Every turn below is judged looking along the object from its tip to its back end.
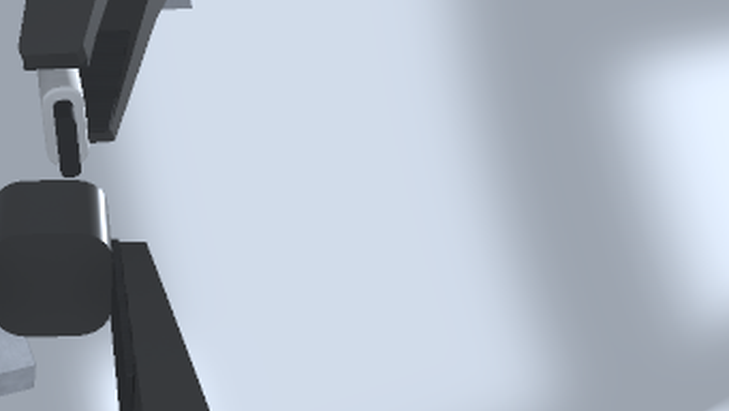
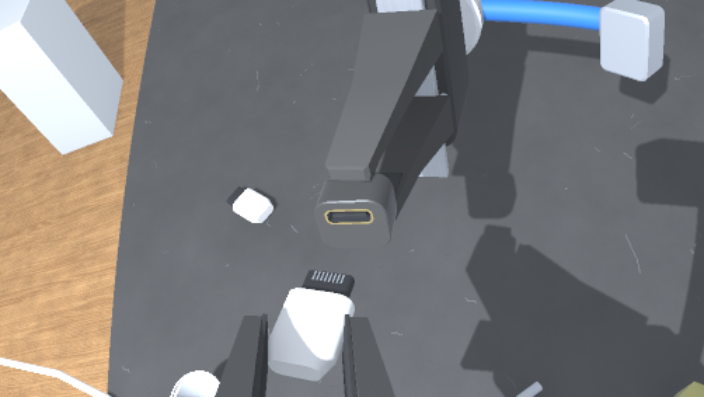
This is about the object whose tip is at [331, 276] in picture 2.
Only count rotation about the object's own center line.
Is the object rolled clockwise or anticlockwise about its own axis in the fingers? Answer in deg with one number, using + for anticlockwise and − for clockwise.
-11
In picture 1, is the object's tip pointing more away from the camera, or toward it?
Toward
